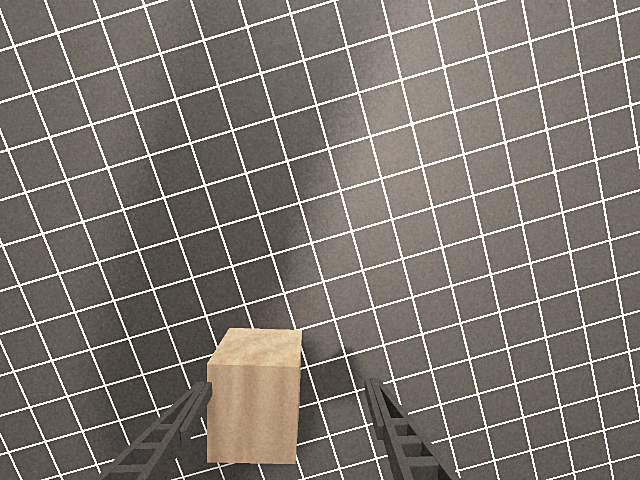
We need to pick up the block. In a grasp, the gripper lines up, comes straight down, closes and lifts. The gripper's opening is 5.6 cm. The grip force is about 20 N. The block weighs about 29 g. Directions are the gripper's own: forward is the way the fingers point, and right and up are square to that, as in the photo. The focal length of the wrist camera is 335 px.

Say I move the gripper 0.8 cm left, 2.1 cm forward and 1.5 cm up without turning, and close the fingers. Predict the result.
The fingers miss it, and close on air.
